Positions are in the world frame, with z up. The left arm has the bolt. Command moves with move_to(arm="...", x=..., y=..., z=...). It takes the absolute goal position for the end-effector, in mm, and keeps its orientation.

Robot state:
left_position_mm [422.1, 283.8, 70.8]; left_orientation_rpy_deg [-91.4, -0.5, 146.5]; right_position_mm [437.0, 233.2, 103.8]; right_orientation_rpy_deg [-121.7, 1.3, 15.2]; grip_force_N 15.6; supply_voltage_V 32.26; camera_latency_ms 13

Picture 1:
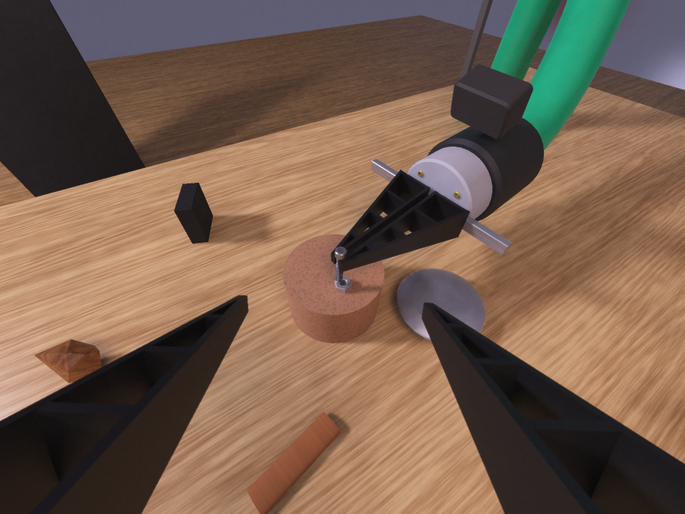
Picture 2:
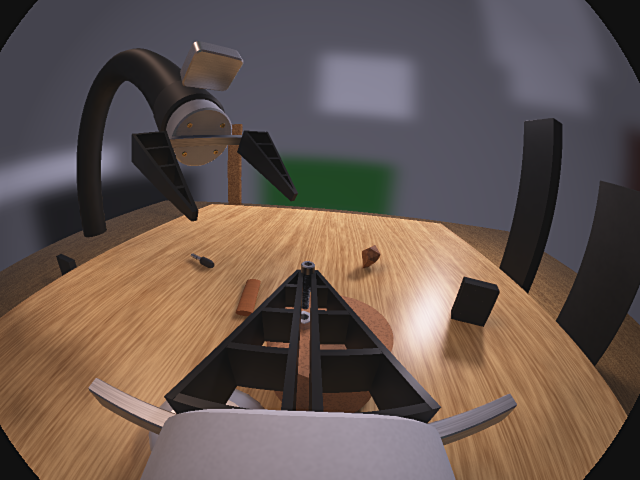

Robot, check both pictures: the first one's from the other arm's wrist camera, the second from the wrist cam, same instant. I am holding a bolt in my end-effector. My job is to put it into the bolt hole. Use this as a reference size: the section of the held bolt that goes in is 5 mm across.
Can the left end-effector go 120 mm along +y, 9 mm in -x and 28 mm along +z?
move_to(arm="left", x=413.1, y=403.8, z=98.8)
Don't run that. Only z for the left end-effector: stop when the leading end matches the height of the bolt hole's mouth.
move_to(arm="left", x=422.1, y=283.8, z=66.1)
